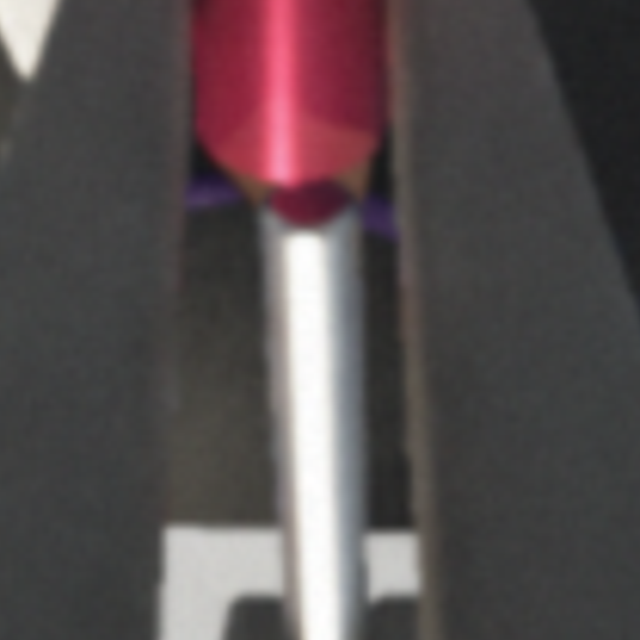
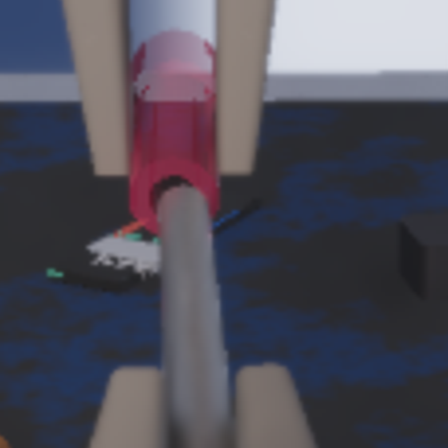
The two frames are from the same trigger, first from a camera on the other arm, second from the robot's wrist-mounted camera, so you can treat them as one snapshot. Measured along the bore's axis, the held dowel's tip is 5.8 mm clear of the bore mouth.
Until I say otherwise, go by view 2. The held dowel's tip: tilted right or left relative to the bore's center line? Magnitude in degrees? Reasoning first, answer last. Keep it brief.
Tip at (182,206)
50 mm back along its center line: (199,418)
If it were straight, that would be at (182,434)
The difference has a component of 16.8 px right
At about 9.94 px/mm, that's 16.8 / 9.94 = 1.7 mm
Its tail end leans asin(1.7 / 50) = 2° that way, so its tip points left
So: Left, 2°

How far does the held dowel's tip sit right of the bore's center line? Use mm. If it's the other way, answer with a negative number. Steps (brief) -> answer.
Tip at (182,206), bore at (173,198)
Gap along the axis ≈ 5.8 mm
Pushed straight in, it lands at (182,186)
Its miss has a component of 8.8 px right
Scale that way ≈ 7.26 px/mm
Offset = 8.8 / 7.26 = 1.2 mm
So: 1.2

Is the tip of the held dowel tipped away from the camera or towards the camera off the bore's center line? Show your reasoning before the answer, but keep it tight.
If it were straight, the held dowel would be seen about 28° from end-on
It's seen about 26° from end-on
Its tail end leans 28 - 26 = 2° towards the camera, so its tip points away from the camera
So: Away
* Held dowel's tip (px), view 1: (309,201)
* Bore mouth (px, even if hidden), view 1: (291,120)
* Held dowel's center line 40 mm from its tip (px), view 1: (325,571)
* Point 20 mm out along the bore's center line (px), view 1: (291,325)
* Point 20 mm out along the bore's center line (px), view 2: (172,271)
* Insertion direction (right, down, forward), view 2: [-0.02, -0.36, 0.93]
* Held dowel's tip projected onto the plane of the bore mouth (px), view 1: (310,137)
